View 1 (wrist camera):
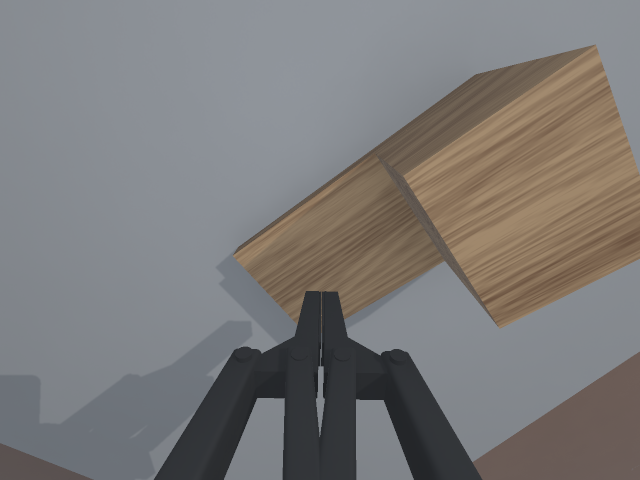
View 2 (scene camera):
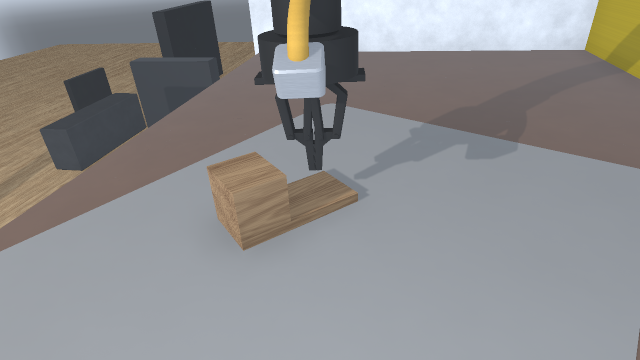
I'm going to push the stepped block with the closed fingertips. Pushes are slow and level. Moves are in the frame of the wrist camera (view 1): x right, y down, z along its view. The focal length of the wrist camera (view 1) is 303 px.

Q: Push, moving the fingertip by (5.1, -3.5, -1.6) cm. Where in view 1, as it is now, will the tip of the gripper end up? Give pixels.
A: (471, 207)

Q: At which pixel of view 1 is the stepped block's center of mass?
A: (446, 205)

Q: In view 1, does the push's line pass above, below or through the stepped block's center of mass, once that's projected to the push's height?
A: Through it

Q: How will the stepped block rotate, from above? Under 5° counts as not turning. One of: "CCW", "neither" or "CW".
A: neither

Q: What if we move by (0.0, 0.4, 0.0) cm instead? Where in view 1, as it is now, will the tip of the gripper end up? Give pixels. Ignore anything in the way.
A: (321, 312)

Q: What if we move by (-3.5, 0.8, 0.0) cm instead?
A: (231, 321)
